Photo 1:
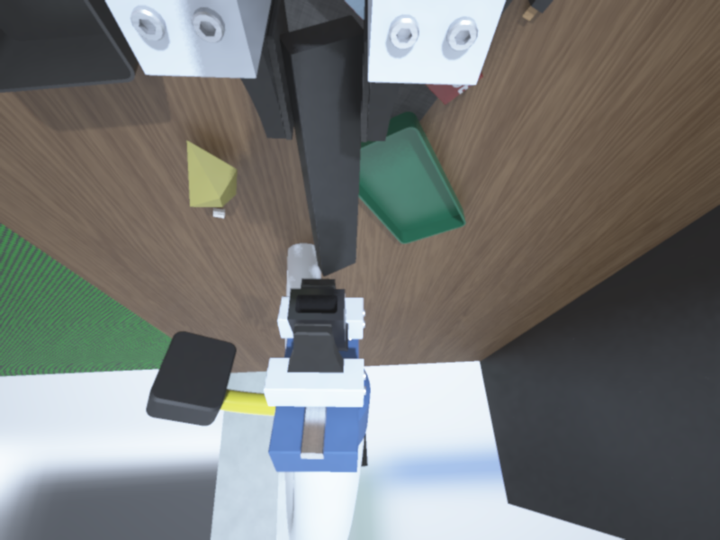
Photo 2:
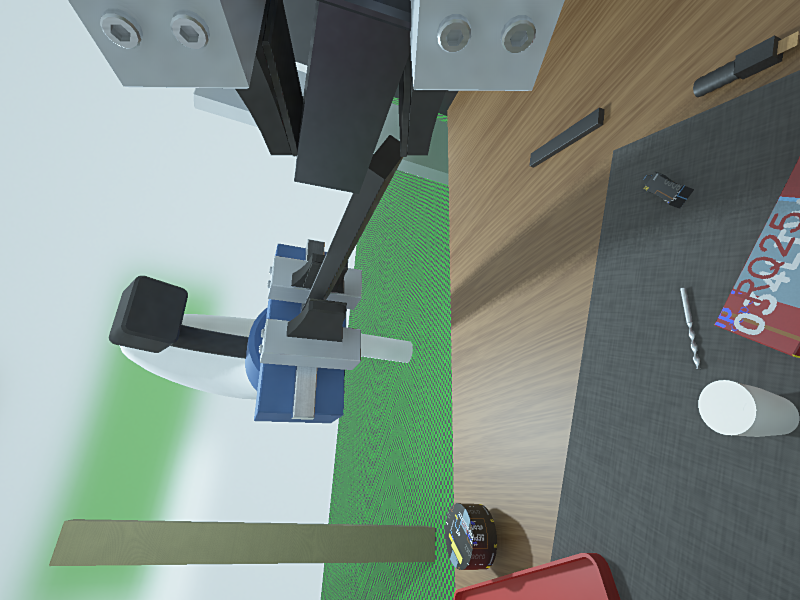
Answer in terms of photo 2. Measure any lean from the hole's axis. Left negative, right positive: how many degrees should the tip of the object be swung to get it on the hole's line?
-3°
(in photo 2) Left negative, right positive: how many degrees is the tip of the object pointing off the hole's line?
3°
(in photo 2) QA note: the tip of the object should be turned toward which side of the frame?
Left
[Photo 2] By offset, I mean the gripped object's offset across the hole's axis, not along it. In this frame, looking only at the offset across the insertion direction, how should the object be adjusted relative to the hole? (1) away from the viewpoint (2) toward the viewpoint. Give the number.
2
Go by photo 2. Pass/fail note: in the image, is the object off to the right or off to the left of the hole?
Off to the right
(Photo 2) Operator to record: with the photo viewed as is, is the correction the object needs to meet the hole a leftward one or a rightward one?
Leftward
